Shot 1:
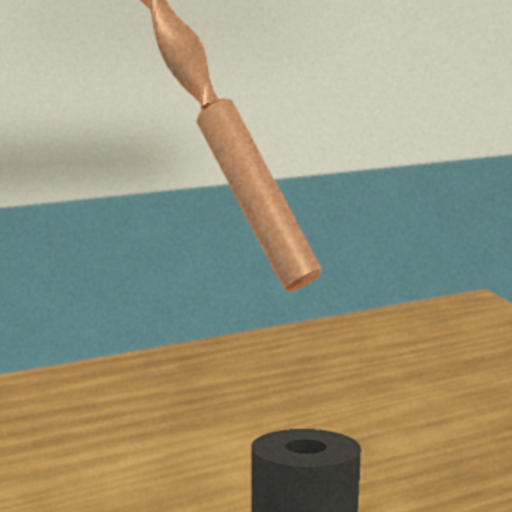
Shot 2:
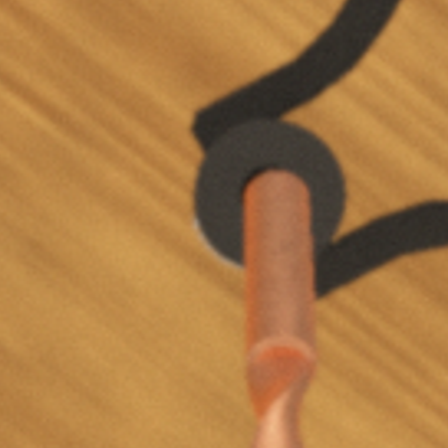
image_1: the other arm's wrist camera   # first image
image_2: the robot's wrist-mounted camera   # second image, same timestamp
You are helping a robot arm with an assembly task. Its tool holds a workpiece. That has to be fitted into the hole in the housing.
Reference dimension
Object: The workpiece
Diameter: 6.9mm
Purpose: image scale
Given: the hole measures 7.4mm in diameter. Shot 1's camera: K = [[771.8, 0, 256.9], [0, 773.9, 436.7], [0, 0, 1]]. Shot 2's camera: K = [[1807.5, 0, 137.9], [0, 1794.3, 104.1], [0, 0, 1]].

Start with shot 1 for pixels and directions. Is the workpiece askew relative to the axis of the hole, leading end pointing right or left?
right
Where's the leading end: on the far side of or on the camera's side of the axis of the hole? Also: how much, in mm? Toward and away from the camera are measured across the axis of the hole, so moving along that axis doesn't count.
far side, 1.0 mm
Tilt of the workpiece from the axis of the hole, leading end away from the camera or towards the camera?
towards
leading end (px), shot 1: (304, 283)
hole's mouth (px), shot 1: (305, 446)
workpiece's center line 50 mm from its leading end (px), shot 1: (162, 12)
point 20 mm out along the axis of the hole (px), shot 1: (308, 333)
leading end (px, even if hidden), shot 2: (276, 195)
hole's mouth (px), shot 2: (270, 194)
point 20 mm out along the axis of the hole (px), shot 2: (278, 187)
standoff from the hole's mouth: 28.2 mm
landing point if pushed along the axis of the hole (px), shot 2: (265, 203)
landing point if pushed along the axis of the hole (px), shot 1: (301, 444)
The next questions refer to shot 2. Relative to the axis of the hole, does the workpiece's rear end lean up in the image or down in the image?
down
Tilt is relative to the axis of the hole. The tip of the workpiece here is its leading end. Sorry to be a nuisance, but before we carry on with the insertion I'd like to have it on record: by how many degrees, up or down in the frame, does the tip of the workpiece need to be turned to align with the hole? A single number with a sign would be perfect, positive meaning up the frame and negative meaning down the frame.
-33°
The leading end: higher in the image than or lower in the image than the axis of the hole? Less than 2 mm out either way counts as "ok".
ok
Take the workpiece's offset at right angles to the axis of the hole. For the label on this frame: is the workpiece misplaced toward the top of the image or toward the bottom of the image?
Bottom
